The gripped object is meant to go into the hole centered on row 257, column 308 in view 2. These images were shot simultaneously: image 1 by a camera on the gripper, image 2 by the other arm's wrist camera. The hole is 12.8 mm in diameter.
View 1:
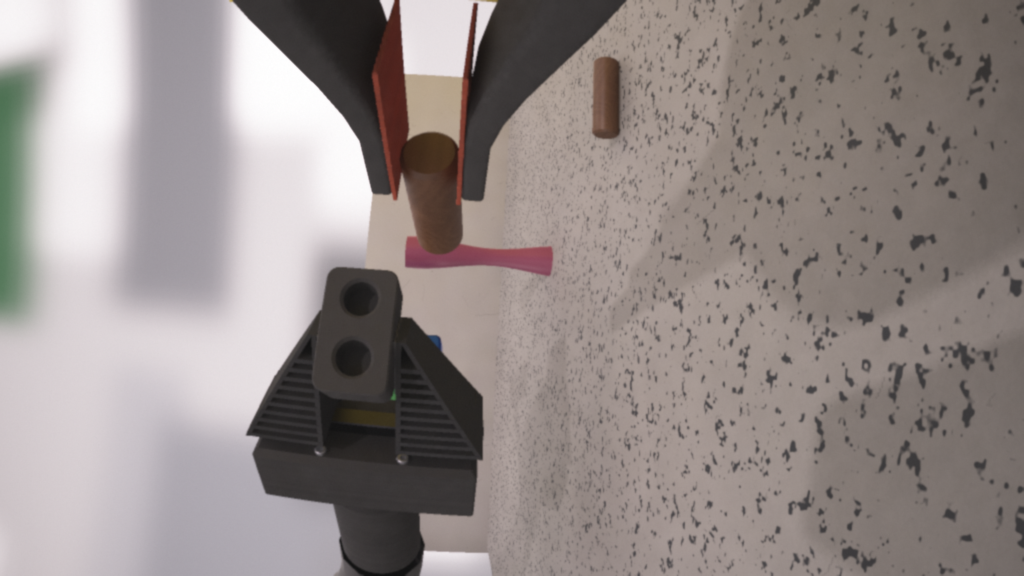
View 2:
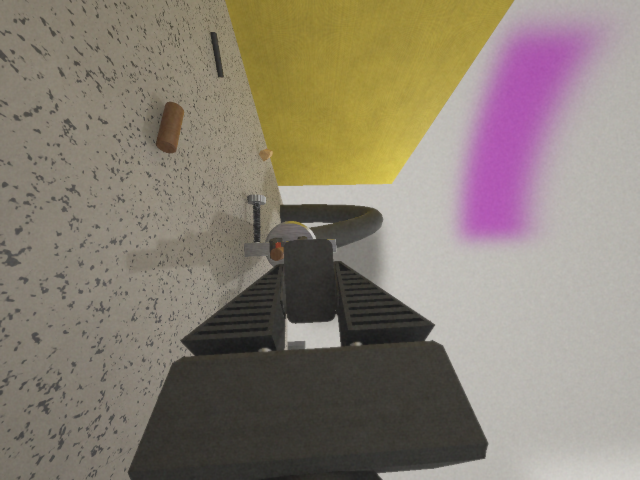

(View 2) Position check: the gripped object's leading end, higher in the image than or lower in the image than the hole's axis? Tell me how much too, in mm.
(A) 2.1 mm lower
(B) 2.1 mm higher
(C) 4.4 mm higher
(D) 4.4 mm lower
A
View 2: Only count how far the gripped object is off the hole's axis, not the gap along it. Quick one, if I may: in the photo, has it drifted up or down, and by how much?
Down, 2.1 mm
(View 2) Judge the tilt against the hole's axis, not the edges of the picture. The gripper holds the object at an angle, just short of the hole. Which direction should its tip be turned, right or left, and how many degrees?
Right, 3 degrees
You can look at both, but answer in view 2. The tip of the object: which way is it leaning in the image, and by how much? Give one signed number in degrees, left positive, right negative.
3°
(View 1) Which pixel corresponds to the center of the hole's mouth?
(360, 297)
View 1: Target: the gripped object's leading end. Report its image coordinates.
(440, 235)
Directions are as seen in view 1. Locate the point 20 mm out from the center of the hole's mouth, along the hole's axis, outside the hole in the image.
(349, 277)
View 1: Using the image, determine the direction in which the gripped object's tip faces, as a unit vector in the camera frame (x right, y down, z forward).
[-0.07, 0.35, 0.94]
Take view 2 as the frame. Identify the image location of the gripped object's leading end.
(276, 254)
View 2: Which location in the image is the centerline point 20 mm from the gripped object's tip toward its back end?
(280, 253)
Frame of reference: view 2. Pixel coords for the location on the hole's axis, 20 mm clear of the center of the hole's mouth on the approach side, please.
(309, 255)
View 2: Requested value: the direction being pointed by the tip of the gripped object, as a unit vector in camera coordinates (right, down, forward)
[-0.02, 0.01, -1.00]
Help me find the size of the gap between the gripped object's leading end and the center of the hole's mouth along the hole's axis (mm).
56.1
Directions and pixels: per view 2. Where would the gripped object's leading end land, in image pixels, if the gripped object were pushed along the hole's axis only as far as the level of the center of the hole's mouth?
(261, 261)
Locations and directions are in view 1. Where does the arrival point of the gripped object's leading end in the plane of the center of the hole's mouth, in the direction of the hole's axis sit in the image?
(442, 305)
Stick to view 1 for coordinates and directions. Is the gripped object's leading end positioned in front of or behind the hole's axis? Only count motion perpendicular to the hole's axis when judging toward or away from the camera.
In front
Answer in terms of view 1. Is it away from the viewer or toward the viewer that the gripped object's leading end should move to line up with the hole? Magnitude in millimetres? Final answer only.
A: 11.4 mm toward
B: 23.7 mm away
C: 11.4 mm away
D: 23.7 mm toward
C
